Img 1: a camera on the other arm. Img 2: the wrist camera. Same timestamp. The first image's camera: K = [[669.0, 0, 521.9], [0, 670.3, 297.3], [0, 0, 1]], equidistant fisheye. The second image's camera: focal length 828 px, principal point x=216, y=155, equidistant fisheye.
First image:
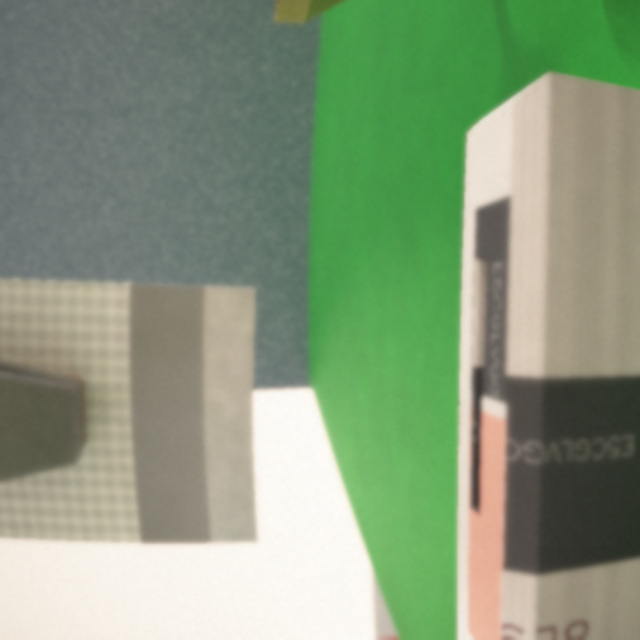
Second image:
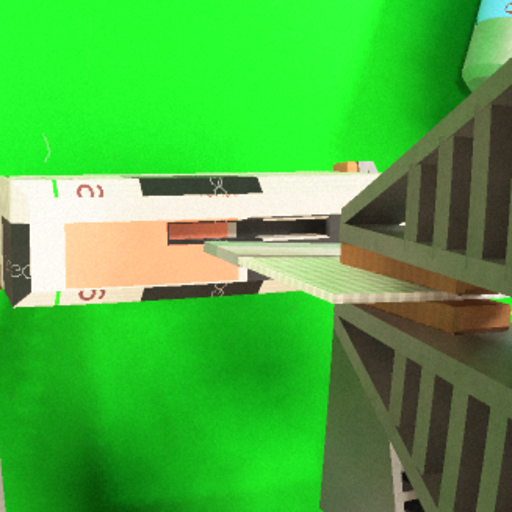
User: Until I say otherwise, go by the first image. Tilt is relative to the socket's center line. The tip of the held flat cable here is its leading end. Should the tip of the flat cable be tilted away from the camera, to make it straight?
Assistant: No

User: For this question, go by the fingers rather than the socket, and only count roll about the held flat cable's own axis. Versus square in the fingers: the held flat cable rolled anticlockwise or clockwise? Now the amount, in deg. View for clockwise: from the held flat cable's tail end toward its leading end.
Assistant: 0.0 degrees

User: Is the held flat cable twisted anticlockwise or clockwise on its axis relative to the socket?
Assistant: Clockwise
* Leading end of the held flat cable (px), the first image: x=253, y=419
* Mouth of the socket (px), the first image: x=477, y=387
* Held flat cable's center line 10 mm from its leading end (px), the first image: x=131, y=418
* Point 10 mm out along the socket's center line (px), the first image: x=363, y=388
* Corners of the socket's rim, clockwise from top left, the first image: x=475, y=260, x=485, y=259, x=479, y=512, x=470, y=505
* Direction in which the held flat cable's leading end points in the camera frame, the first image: [0.90, 0.03, 0.43]
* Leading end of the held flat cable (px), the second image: x=296, y=248
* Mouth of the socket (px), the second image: x=251, y=230
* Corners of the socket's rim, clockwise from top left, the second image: x=169, y=224, x=327, y=218, x=327, y=235, x=169, y=243
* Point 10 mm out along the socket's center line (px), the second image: x=282, y=237
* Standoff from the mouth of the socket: 19 mm
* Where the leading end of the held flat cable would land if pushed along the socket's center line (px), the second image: x=233, y=233
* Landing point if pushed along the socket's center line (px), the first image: x=477, y=415

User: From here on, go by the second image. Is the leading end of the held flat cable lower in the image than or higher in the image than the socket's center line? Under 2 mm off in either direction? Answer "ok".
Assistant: ok
